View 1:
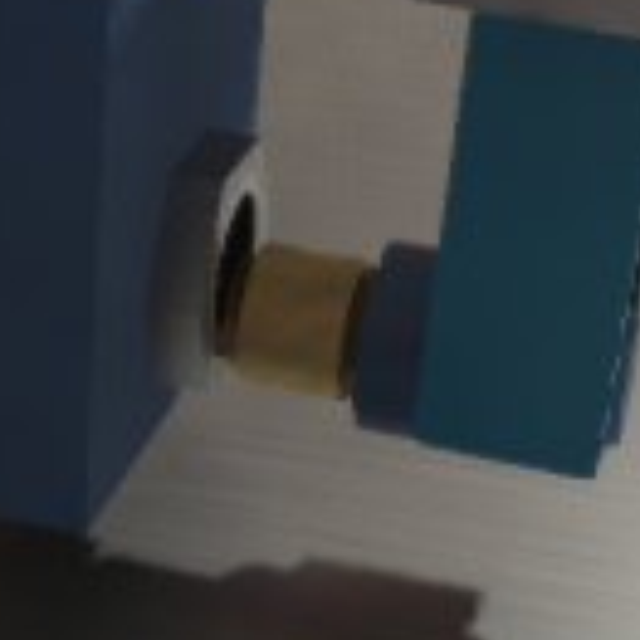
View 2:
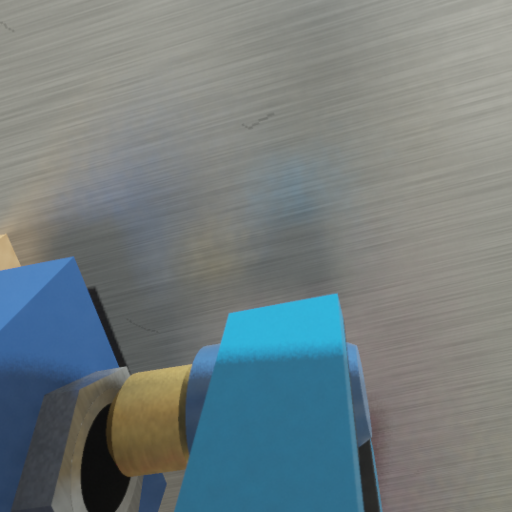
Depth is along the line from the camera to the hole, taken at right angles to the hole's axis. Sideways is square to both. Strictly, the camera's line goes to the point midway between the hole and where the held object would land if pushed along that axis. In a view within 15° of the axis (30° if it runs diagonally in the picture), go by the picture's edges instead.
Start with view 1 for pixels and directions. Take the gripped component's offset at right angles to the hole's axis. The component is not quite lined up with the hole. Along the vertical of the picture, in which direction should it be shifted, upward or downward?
Upward

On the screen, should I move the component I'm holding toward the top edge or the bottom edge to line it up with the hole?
top

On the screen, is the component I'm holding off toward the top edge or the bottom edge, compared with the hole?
bottom

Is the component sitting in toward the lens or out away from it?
out

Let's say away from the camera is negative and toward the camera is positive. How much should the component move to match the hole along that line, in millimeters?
+3 mm
